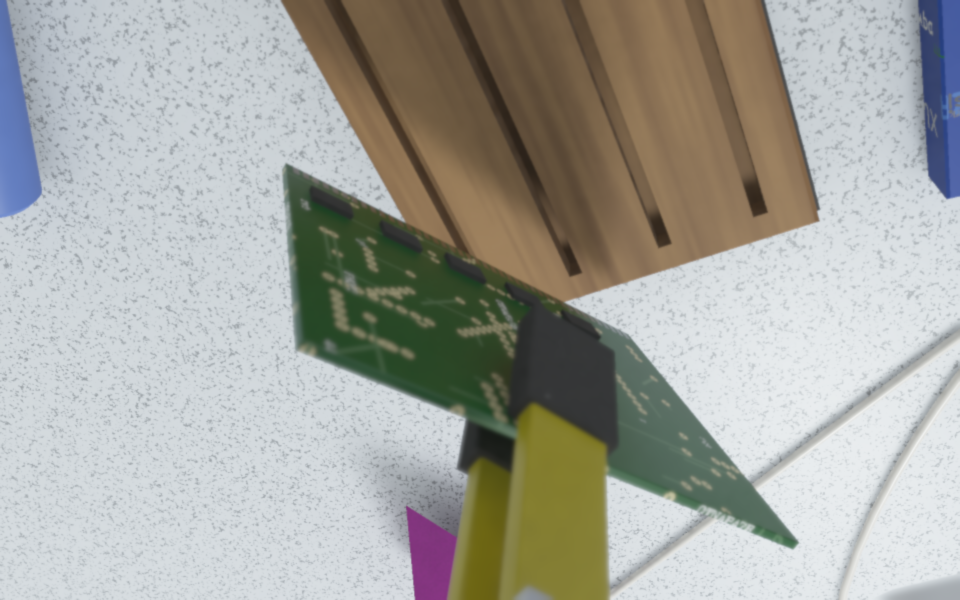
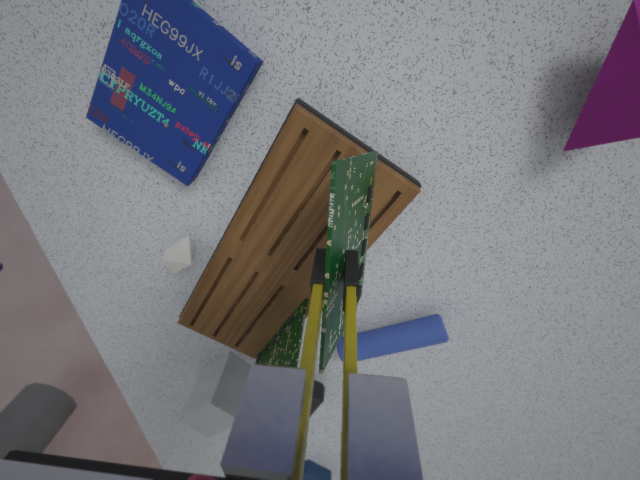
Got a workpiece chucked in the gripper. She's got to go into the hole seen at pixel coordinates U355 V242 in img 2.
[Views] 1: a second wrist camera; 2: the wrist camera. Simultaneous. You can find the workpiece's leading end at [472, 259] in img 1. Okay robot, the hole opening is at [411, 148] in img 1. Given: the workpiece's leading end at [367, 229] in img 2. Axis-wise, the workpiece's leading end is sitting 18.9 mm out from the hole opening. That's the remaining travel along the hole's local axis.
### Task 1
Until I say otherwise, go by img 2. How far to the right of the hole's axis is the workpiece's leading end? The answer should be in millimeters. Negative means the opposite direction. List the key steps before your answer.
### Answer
Leading end at [367, 229], hole at [355, 242]
Gap along the axis ≈ 18.9 mm
Pushed straight in, it lands at [366, 213]
Its miss has a component of 12.6 px to the right
Scale that way ≈ 1.61 px/mm
Offset = 12.6 / 1.61 = 7.8 mm
So: 7.8

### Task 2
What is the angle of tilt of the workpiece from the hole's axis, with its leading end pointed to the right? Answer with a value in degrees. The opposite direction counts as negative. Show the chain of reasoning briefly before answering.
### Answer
Leading end at [367, 229]
50 mm back along its center line: [341, 263]
If it were straight, that would be at [375, 288]
The difference has a component of 31.4 px to the left
At about 2.45 px/mm, that's 31.4 / 2.45 = 12.8 mm
Its rear end leans asin(12.8 / 50) = 15° that way, so its leading end points to the right
So: 15

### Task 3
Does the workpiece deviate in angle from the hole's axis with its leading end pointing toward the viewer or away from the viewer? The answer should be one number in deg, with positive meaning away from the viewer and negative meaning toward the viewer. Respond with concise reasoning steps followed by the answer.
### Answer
Leading end at [367, 229]
50 mm back along its center line: [341, 263]
If it were straight, that would be at [375, 288]
The difference has a component of 22.7 px toward the viewer
At about 1.92 px/mm, that's 22.7 / 1.92 = 11.8 mm
Its rear end leans asin(11.8 / 50) = 14° that way, so its leading end points away from the viewer
So: 14

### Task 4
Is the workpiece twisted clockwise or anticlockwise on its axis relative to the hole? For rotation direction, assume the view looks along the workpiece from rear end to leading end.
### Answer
anticlockwise

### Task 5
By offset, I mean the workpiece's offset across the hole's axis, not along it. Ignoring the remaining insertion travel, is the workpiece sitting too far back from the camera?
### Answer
No.

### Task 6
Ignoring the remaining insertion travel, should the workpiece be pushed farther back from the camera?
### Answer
Yes.

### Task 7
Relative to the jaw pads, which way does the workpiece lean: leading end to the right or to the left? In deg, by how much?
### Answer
16 degrees right
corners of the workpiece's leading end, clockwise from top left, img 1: [295, 167], [621, 330], [617, 336], [291, 174]
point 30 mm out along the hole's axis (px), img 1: [384, 215]
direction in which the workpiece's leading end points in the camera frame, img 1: [-0.23, -0.43, 0.87]
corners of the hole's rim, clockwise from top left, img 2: [397, 190], [401, 193], [322, 284], [318, 282]
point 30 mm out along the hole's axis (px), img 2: [357, 271]
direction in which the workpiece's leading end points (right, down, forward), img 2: [0.38, -0.31, 0.87]
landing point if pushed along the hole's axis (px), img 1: [481, 215]

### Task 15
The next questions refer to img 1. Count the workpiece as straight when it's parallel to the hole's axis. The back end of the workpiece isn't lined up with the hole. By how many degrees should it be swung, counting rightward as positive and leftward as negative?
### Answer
-16°

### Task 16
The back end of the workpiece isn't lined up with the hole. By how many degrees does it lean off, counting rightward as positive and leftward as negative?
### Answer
+16°
